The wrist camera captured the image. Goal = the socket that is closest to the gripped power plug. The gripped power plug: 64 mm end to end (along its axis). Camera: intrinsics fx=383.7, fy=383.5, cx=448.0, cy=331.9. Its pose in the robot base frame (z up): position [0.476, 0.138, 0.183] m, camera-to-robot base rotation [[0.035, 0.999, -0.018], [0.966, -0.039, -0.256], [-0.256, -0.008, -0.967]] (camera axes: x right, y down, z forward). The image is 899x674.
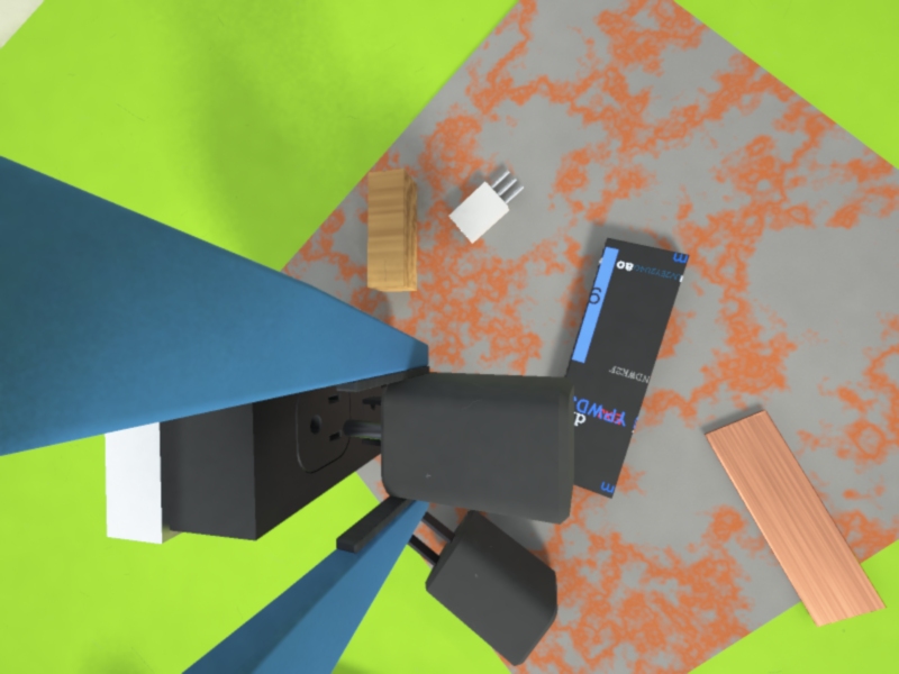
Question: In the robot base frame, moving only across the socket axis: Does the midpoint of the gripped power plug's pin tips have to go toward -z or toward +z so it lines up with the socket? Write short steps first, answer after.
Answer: Move toward the bottom of the picture ≈ -0.4 mm, along [0.97, 0.00, 0.22]
Move away from the viewer ≈ 2.4 mm, along [0.22, 0.00, -0.97]
z: -0.4 × 0.22 + 2.4 × -0.97 = -2.4 mm
Final answer: -z
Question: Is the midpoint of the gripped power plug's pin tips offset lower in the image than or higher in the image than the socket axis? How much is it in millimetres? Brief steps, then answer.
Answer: Leading end at [358, 422], socket at [326, 420]
Gap along the axis ≈ 12.6 mm
Pushed straight in, it lands at [322, 422]
Its miss has a component of 1.4 px toward the bottom of the picture
Scale that way ≈ 3.19 px/mm
Offset = 1.4 / 3.19 = 0.4 mm
Final answer: Lower, 0.4 mm
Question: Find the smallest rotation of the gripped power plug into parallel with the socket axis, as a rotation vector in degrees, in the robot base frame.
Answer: [-6, 0, 2]
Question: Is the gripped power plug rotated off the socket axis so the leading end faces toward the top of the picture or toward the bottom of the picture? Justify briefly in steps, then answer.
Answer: Leading end at [358, 422]
50 mm back along its center line: [518, 438]
If it were straight, that would be at [520, 426]
The difference has a component of 11.6 px toward the bottom of the picture
At about 3.79 px/mm, that's 11.6 / 3.79 = 3.1 mm
Its rear end leans asin(3.1 / 50) = 4° that way, so its leading end points toward the top of the picture
Final answer: Up
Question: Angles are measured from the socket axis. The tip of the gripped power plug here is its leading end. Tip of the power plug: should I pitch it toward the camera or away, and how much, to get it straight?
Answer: Toward, 5°
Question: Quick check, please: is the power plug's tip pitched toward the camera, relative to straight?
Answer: No
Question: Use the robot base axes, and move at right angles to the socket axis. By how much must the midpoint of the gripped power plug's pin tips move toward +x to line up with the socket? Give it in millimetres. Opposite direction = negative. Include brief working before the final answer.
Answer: Move toward the bottom of the picture ≈ -0.4 mm, along [0.97, 0.00, 0.22]
Move away from the viewer ≈ 2.4 mm, along [0.22, 0.00, -0.97]
x: -0.4 × 0.97 + 2.4 × 0.22 = 0.1 mm
Final answer: 0.1
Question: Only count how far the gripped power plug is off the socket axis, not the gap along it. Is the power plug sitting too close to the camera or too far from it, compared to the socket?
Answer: Too close
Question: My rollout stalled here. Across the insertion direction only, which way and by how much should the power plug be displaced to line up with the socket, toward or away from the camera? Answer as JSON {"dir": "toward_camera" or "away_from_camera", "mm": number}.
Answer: {"dir": "away_from_camera", "mm": 2.4}
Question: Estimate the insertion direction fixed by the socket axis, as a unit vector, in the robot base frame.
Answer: [0.00, -1.00, 0.00]
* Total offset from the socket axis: 2.5 mm
